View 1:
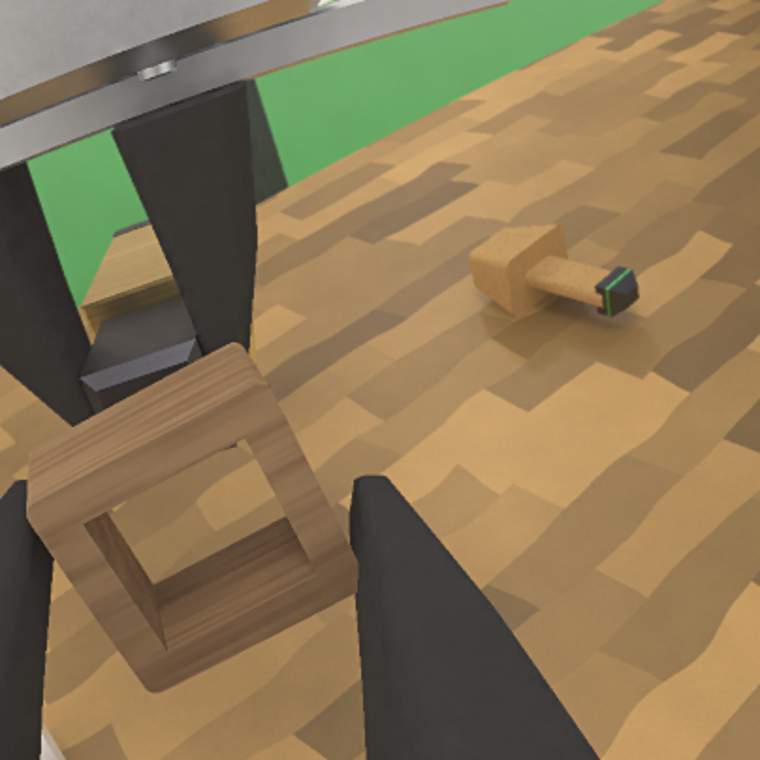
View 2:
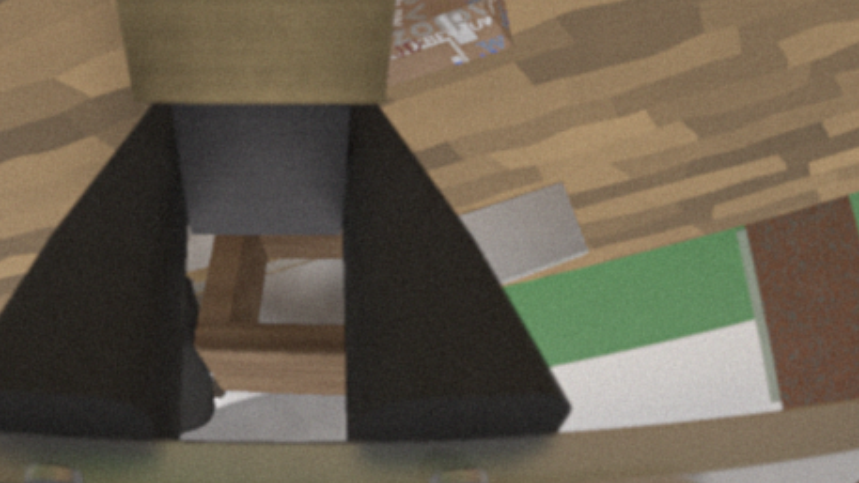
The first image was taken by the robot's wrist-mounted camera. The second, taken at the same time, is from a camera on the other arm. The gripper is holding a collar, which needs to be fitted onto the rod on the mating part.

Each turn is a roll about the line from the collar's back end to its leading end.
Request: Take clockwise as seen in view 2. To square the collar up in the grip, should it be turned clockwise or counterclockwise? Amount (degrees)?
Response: 25.5° counterclockwise
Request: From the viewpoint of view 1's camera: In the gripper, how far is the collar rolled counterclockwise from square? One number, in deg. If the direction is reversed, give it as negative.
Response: 25.5
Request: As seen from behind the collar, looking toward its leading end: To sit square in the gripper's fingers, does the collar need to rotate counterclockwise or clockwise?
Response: Clockwise
